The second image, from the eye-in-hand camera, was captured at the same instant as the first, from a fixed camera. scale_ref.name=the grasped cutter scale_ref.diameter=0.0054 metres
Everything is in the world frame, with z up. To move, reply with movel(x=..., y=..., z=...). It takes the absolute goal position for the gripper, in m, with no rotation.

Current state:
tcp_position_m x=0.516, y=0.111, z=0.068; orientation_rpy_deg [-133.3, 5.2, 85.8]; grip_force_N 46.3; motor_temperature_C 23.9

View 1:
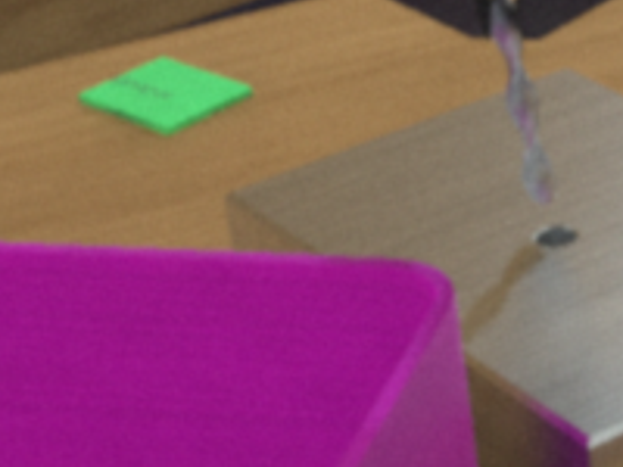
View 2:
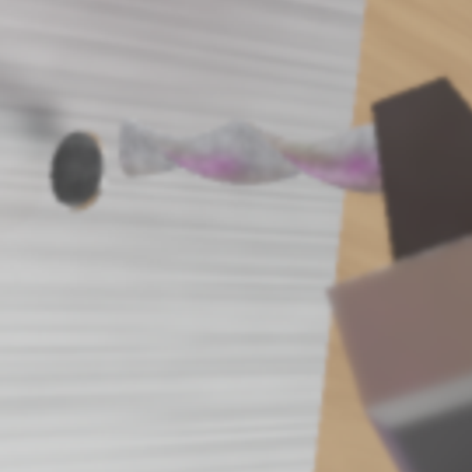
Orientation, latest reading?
[-133.3, 5.2, 85.8]
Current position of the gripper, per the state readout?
x=0.516, y=0.111, z=0.068
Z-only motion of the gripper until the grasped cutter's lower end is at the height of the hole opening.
movel(x=0.516, y=0.111, z=0.062)
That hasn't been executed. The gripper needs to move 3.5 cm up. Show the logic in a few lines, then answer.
Now at x=0.516, y=0.111, z=0.068
Move by x=0.000, y=0.000, z=0.035
x: 0.516 + 0.000 = 0.516
y: 0.111 + 0.000 = 0.111
z: 0.068 + 0.035 = 0.103
Answer: movel(x=0.516, y=0.111, z=0.103)
